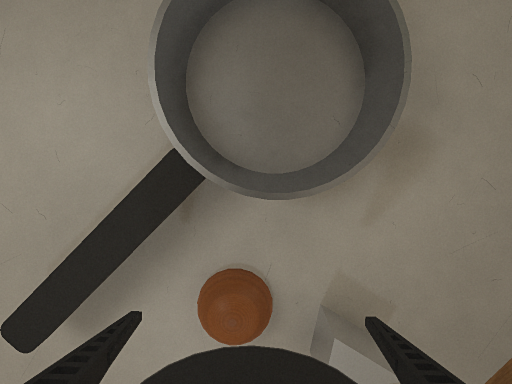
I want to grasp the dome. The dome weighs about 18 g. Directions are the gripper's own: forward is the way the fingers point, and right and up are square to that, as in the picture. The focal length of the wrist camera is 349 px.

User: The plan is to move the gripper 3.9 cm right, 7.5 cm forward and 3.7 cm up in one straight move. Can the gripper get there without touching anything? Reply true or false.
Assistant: false
